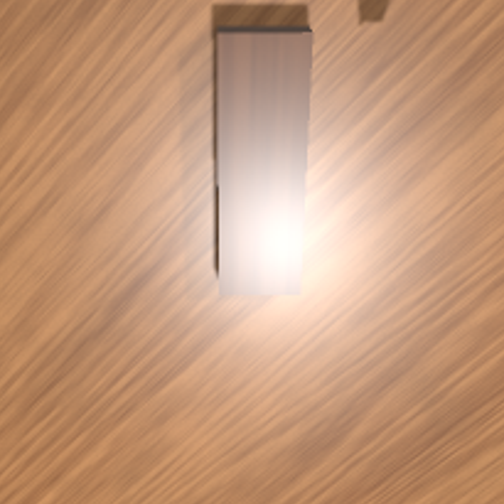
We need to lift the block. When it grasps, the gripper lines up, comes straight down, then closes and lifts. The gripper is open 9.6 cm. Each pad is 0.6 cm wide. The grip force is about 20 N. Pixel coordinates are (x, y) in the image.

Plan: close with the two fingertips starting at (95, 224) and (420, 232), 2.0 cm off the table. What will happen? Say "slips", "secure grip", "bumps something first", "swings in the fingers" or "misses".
misses
